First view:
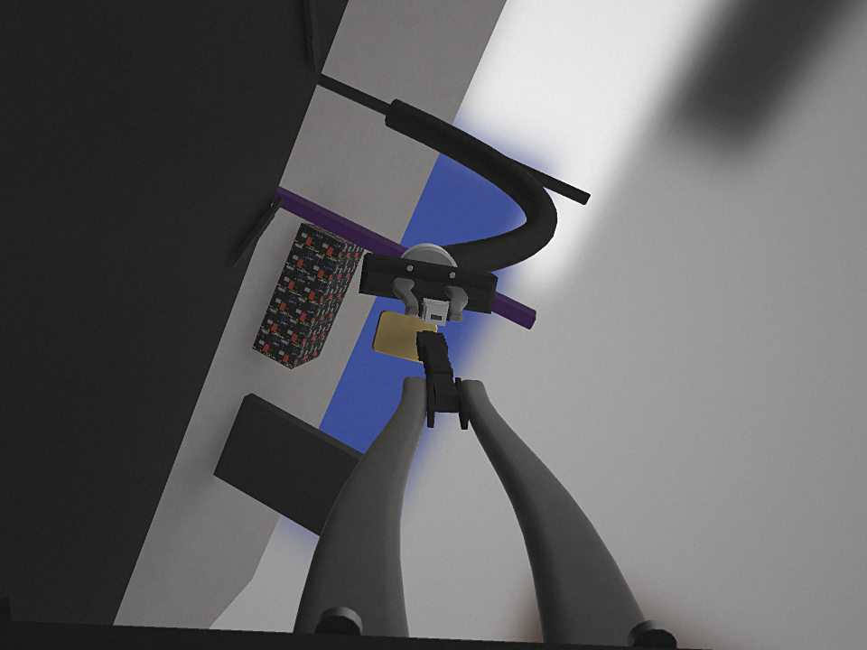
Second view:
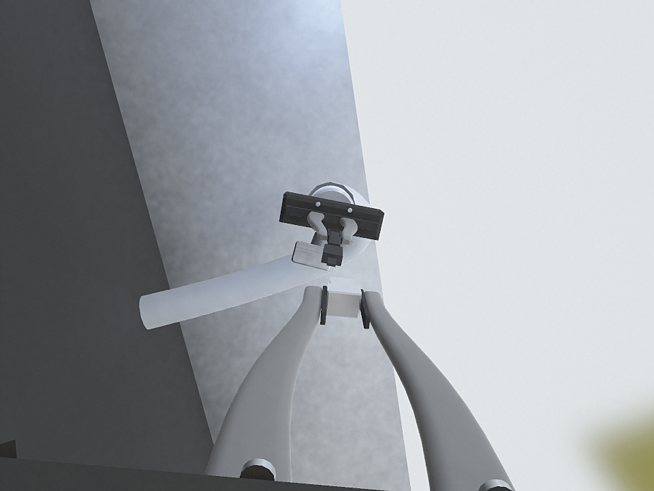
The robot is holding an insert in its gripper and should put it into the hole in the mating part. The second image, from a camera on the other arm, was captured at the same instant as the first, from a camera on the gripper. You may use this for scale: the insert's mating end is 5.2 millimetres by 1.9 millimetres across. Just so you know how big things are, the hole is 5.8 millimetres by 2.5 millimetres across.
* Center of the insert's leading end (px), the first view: (427, 332)
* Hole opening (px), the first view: (436, 317)
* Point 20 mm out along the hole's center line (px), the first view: (437, 325)
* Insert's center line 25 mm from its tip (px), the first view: (431, 345)
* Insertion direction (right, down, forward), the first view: [-0.04, -0.21, 0.98]
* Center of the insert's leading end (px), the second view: (331, 264)
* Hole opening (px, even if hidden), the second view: (341, 285)
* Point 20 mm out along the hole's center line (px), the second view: (340, 274)
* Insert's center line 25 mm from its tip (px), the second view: (332, 254)
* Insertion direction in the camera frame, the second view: [-0.01, 0.21, -0.98]
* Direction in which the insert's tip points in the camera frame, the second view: [-0.04, 0.20, -0.98]
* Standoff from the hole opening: 30.1 mm
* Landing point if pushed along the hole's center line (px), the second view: (331, 281)
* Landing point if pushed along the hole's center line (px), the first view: (426, 319)
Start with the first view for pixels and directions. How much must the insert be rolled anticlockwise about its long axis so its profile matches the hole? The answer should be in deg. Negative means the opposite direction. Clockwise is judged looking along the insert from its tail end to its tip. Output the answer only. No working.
-6
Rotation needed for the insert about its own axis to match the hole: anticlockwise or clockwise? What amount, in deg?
6° clockwise
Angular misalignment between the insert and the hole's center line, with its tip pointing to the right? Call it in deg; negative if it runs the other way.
-2
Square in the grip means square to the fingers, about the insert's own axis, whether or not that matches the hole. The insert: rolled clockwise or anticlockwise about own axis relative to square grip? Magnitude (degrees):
0°
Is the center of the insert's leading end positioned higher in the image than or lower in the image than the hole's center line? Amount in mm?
1.1 mm lower
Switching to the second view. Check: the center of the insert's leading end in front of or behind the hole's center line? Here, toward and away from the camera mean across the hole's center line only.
In front
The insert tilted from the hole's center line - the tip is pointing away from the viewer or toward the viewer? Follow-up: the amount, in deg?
1° toward
